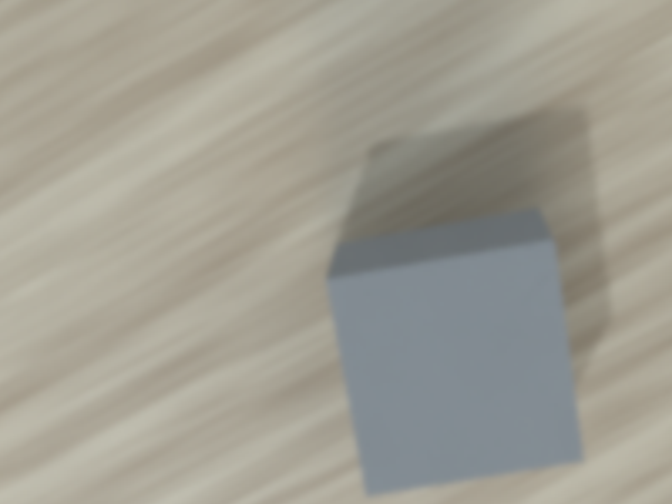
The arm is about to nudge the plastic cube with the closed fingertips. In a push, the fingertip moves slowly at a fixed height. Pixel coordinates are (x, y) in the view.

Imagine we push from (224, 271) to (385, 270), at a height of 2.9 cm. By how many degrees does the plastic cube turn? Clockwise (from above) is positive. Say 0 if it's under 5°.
25
